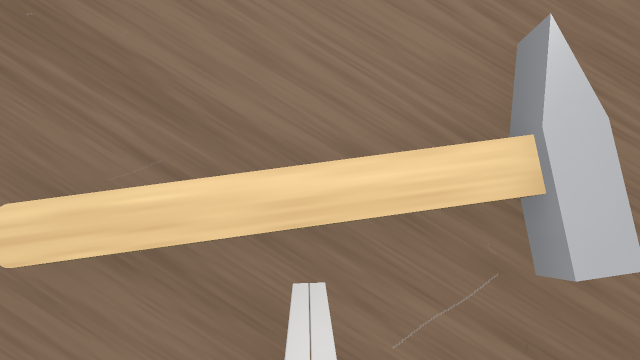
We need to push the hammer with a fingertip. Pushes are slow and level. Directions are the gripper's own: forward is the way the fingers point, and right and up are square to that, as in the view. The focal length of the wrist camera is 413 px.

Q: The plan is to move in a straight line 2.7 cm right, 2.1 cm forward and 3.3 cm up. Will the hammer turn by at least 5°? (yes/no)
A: yes

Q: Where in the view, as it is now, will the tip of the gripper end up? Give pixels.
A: (381, 181)

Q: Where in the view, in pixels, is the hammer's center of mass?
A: (530, 174)
